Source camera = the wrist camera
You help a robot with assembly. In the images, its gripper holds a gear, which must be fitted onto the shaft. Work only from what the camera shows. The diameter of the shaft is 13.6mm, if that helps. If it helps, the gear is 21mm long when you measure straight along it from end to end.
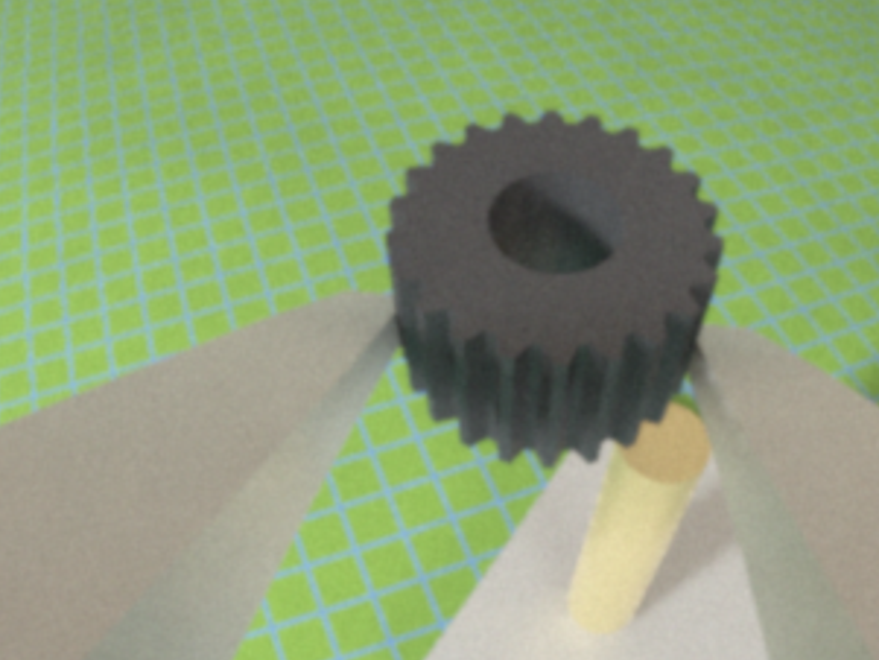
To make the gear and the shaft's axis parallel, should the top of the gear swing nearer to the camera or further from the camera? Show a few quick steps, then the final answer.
If it were straight, the gear would be seen about 39° from end-on
It's seen about 35° from end-on
Its top leans 39 - 35 = 4° nearer to the camera, so its leading end points further from the camera
So: Further
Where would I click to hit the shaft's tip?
[664, 441]
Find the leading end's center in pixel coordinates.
[545, 338]
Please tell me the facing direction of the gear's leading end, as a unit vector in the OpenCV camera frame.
[-0.03, 0.57, 0.82]
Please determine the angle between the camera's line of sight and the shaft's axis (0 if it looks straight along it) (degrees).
34
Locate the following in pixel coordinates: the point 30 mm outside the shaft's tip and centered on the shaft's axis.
[715, 301]
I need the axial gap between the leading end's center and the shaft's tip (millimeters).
18.7
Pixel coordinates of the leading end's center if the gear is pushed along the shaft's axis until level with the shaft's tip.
[534, 421]
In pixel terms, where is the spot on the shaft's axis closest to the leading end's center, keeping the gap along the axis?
[694, 361]
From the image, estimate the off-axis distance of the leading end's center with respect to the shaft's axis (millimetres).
18.6
